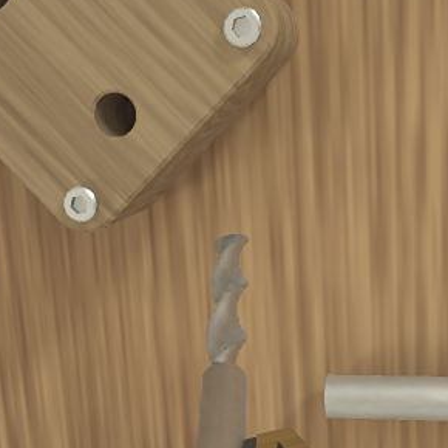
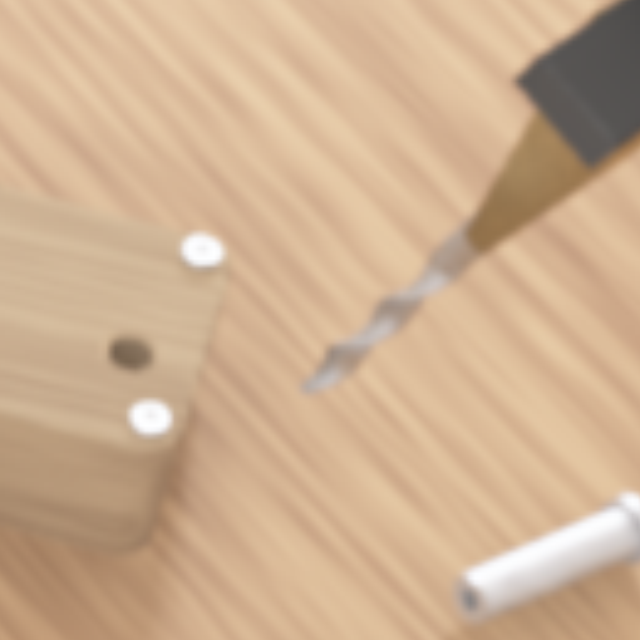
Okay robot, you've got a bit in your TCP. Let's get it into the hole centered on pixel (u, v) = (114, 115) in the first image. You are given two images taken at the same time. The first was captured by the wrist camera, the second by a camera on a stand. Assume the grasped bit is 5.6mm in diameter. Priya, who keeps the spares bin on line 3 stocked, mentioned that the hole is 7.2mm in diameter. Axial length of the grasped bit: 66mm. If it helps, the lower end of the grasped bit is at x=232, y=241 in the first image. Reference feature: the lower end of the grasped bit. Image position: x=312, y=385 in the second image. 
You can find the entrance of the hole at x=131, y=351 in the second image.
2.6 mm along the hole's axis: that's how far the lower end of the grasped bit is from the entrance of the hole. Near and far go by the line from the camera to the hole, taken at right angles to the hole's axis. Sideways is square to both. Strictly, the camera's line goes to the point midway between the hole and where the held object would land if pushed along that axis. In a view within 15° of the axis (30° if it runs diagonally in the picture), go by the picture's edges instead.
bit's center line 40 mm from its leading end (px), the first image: x=223, y=397
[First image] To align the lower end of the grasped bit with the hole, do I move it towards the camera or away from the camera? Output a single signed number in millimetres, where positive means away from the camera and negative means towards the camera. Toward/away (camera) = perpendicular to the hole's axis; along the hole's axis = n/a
11.8
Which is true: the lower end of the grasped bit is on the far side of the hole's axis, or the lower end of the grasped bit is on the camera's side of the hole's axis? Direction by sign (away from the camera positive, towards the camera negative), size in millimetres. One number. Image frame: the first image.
-11.8
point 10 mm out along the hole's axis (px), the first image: x=91, y=117
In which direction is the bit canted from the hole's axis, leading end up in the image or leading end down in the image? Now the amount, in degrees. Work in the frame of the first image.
up, 20°
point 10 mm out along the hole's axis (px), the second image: x=144, y=306
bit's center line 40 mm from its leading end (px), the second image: x=461, y=249
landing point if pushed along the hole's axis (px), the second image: x=308, y=397
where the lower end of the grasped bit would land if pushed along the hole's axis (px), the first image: x=235, y=238
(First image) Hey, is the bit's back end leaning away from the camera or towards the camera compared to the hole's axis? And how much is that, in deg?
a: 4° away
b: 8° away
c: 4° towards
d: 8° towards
c
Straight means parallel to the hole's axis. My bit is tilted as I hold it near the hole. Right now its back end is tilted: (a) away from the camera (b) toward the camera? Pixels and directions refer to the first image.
b
